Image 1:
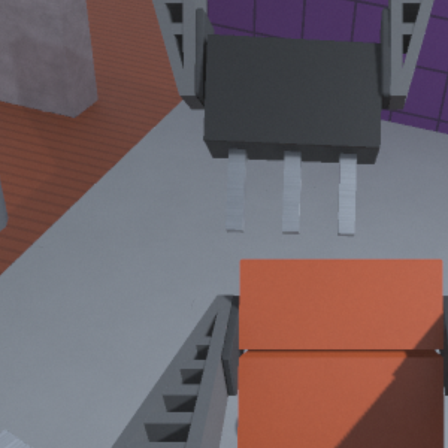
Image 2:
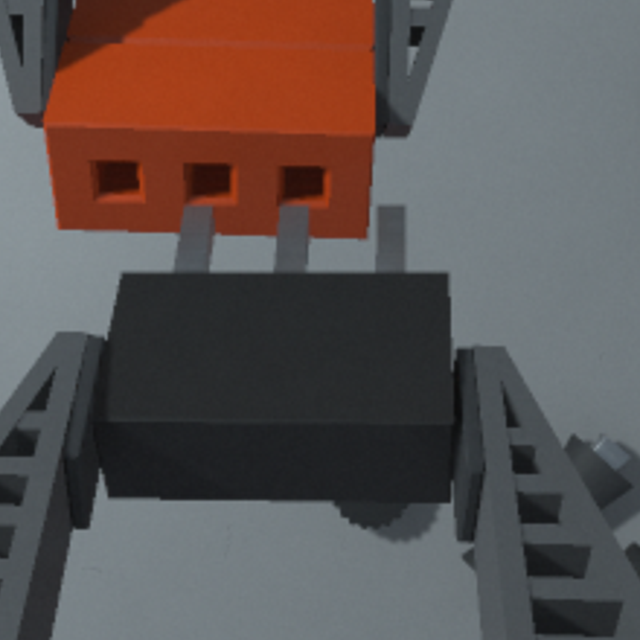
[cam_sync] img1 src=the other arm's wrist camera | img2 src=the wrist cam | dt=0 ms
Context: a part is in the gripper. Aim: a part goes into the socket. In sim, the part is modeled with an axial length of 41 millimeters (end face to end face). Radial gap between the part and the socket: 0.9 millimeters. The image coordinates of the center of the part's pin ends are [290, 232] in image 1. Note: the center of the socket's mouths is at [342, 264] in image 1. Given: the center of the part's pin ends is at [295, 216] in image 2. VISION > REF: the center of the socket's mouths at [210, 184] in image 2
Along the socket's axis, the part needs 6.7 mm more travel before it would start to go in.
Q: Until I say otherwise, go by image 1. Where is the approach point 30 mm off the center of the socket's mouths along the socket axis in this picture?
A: [342, 128]
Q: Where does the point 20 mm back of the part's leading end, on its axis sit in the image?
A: [293, 142]
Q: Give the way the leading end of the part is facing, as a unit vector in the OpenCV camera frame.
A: [-0.02, 1.00, -0.07]
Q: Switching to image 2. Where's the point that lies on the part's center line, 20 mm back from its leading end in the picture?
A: [285, 326]
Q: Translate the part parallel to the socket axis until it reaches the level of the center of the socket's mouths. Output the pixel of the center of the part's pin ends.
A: [297, 183]
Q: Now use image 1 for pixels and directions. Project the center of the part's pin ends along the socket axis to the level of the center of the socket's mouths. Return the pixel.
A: [290, 263]
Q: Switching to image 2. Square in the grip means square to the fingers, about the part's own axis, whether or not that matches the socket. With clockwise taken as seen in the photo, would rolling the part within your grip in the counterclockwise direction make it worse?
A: Yes
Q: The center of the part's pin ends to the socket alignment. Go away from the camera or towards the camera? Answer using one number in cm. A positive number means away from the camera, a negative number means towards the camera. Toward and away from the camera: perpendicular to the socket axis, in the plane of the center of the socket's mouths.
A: 0.14
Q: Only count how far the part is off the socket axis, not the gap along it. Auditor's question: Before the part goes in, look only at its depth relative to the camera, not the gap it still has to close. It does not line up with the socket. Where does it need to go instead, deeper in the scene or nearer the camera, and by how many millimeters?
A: Deeper in the scene, 1.4 mm
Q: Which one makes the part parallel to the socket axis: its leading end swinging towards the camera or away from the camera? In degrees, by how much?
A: 0°
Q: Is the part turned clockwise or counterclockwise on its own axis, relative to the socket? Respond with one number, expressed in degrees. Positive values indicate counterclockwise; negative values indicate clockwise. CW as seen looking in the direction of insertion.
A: 4
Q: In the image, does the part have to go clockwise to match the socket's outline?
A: Yes.
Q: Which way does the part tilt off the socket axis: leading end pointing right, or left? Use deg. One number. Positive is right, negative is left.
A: 1
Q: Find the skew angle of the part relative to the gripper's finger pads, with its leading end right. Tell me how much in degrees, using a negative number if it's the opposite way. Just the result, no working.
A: 1
